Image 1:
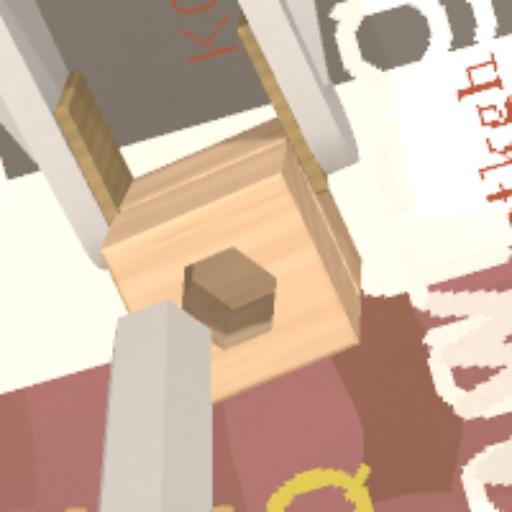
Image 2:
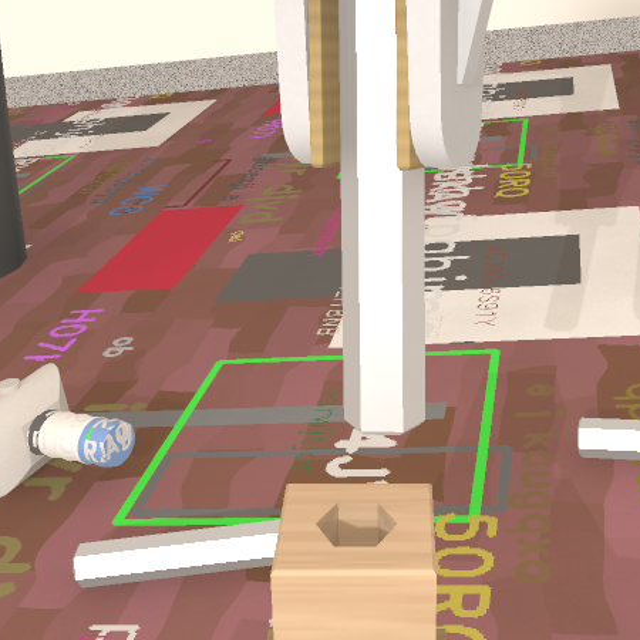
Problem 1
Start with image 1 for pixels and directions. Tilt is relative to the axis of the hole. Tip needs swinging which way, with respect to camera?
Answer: Away from the camera.
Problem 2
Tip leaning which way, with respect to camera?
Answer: Toward the camera.
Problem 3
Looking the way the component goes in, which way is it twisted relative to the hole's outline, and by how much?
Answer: Clockwise, 3°
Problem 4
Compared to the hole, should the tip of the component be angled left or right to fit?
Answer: Right.
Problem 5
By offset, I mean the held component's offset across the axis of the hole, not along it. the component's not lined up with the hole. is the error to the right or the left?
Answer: to the left
